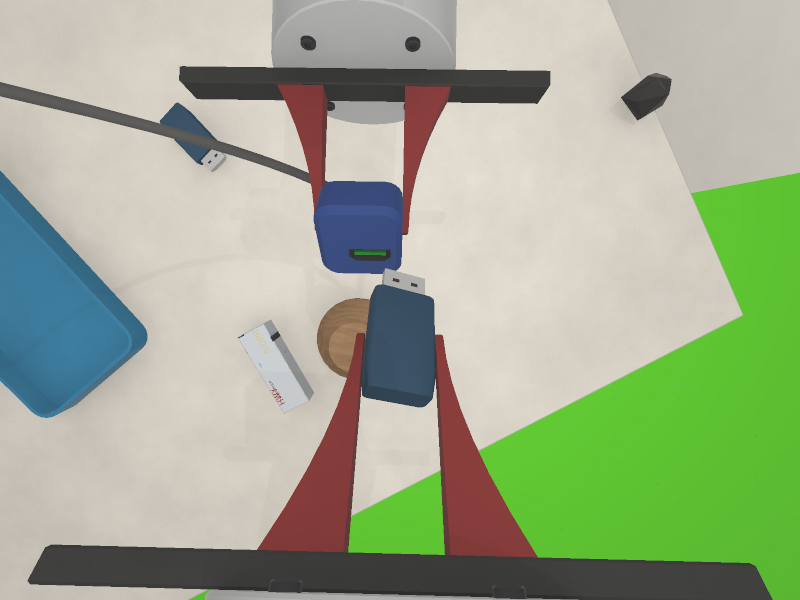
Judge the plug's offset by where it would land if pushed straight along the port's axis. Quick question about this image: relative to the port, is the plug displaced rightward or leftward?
It's displaced rightward.
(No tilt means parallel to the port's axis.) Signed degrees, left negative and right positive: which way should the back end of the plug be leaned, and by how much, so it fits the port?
+2°
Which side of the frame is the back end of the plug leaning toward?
Left
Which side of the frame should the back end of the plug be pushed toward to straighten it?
Right
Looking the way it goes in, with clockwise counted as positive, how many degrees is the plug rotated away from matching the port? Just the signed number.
+18
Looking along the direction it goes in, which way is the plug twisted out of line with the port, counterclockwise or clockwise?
It's twisted 18° clockwise out of line.
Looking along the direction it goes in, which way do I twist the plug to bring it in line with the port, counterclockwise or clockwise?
Twist it 18° counterclockwise.
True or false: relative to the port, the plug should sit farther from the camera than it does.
True
